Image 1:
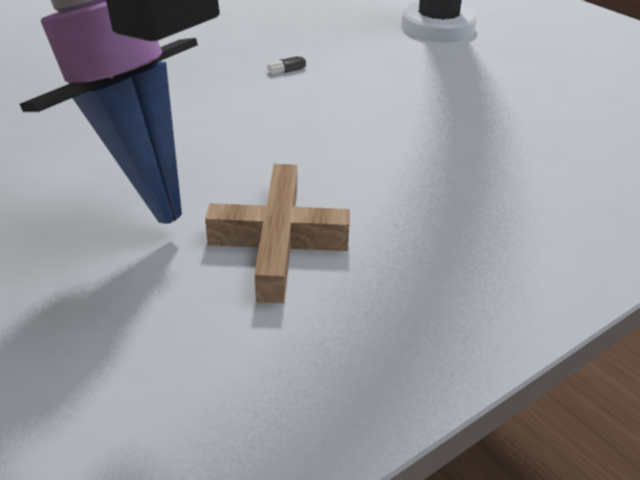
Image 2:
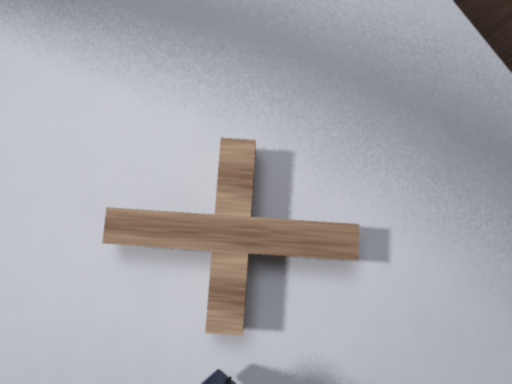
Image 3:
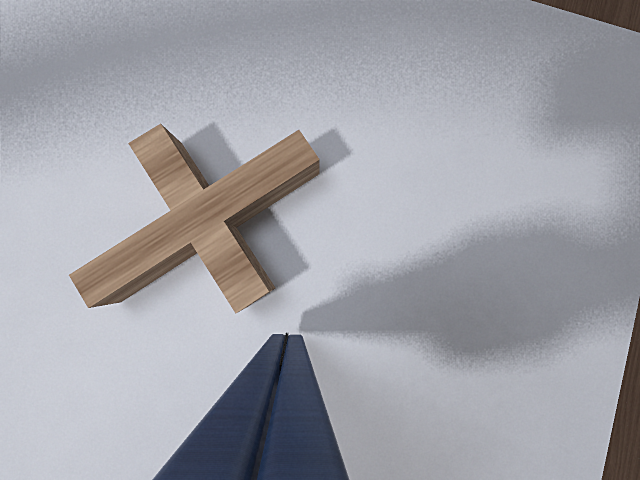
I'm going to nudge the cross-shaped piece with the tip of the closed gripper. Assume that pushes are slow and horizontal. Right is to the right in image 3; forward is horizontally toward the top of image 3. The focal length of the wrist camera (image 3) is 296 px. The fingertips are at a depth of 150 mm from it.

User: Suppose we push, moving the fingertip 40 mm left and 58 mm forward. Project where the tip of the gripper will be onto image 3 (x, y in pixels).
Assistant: (211, 229)

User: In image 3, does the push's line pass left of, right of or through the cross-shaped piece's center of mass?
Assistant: Through it

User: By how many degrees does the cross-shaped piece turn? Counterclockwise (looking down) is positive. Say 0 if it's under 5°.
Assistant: 0
